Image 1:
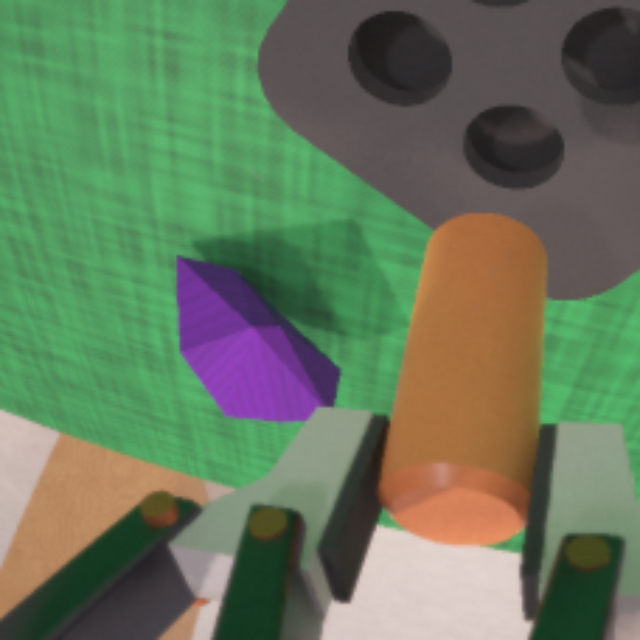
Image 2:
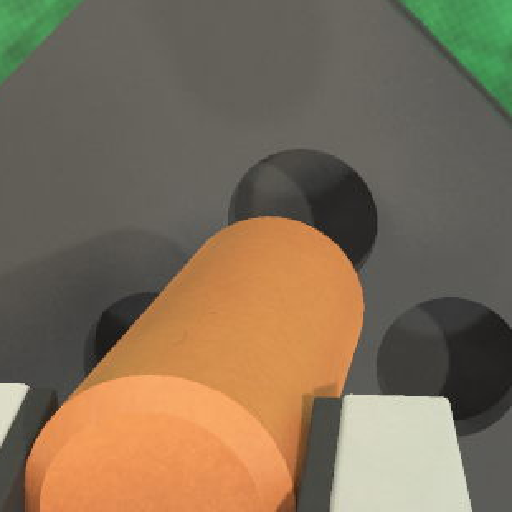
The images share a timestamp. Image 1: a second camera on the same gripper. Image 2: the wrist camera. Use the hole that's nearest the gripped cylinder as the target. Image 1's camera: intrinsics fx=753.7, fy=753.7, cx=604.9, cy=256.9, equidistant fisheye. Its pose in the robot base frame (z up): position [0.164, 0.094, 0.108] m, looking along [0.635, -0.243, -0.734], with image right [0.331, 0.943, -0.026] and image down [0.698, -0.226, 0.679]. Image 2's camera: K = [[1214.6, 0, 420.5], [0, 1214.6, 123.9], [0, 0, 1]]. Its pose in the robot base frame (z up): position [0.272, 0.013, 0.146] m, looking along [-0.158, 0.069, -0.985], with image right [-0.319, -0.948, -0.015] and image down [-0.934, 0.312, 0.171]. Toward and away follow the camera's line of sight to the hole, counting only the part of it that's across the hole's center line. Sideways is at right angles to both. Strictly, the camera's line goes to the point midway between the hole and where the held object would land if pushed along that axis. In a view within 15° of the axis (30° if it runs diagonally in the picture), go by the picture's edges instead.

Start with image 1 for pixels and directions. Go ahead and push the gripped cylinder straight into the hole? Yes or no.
No. Swing the gripped cylinder's rear end 3° left, pivoting on its tip. Shift the gripped cylinder 1 mm right and 1 mm farther from the camera. Then push it straight in.
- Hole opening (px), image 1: (513,148)
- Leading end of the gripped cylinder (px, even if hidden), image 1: (487,252)
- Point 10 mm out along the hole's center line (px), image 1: (507,178)
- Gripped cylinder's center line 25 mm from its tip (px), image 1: (472,366)
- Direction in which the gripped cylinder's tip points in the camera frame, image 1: [-0.02, -0.68, 0.74]
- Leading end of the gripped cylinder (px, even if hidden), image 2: (275,300)
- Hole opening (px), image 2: (302,222)
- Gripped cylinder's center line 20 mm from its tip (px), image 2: (238,365)
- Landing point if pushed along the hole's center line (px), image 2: (306,228)
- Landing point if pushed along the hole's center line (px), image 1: (510,145)
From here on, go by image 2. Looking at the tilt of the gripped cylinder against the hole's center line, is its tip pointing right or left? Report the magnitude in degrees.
2° right
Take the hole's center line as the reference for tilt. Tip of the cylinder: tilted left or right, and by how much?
Right by 2°
